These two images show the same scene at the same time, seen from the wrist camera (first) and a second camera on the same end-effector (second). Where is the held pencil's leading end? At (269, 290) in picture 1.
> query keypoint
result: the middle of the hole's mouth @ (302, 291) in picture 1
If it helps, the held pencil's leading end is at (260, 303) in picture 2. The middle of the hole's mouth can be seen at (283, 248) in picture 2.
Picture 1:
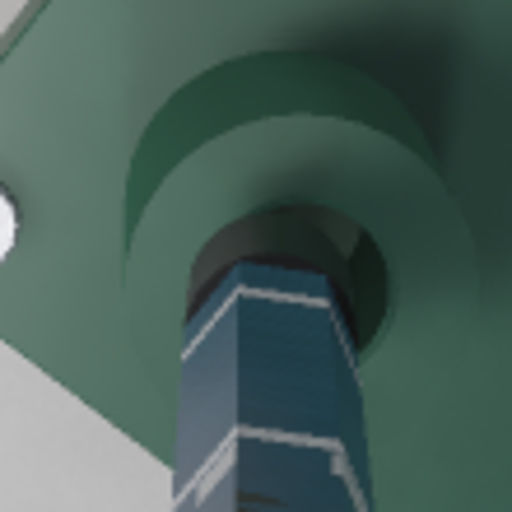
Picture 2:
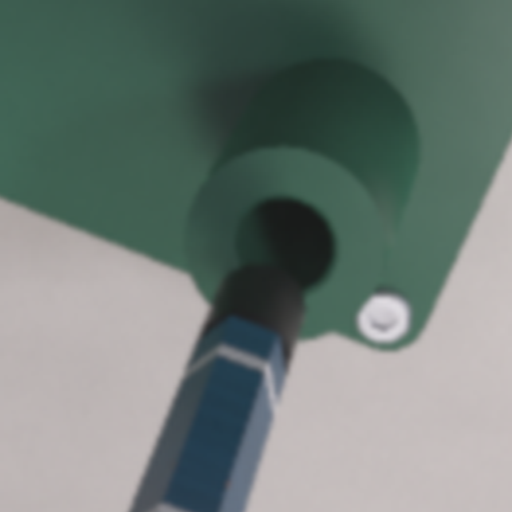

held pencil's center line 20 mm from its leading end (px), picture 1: (271, 368)
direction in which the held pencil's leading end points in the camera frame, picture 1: [-0.04, -0.27, 0.96]
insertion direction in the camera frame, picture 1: [-0.07, -0.24, 0.97]
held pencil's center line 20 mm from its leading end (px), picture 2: (230, 390)
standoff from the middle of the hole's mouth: 8 mm
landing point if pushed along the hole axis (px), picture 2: (275, 271)
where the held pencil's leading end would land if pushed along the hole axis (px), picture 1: (264, 264)
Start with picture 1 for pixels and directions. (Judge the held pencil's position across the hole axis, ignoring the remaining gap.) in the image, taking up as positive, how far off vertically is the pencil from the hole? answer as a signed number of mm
+2 mm
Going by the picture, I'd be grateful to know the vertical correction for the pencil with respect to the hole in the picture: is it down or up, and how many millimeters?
Down, 2 mm
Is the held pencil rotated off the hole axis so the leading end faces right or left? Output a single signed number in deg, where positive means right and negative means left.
1.9
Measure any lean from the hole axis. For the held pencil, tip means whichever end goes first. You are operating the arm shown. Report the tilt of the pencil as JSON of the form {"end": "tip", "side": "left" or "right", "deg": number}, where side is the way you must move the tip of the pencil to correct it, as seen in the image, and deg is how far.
{"end": "tip", "side": "left", "deg": 1.9}
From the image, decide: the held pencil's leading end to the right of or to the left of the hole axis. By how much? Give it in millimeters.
2 mm left
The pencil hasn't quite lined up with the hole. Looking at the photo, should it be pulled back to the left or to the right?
It should be pulled back to the right.
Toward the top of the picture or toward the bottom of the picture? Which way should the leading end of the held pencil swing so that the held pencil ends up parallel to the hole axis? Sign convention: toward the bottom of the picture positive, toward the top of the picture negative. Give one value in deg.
1.4
